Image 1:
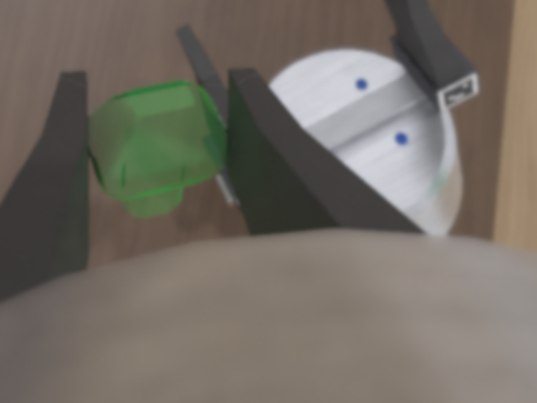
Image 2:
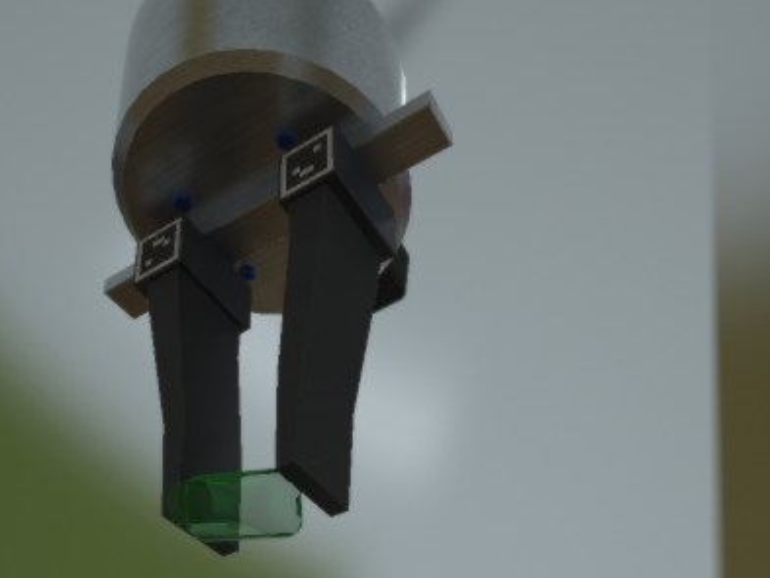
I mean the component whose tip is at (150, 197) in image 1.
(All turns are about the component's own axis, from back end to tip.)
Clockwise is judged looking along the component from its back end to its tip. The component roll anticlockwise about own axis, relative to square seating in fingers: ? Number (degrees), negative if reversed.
14

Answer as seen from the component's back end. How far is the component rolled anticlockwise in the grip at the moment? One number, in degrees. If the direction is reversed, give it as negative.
14

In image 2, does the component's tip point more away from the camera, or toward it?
toward
